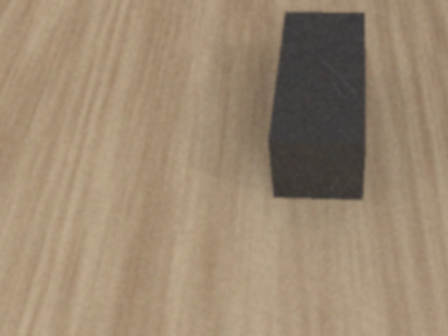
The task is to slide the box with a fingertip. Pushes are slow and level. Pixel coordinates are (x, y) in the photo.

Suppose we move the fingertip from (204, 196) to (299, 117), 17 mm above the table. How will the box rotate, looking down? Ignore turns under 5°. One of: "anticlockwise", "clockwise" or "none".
anticlockwise
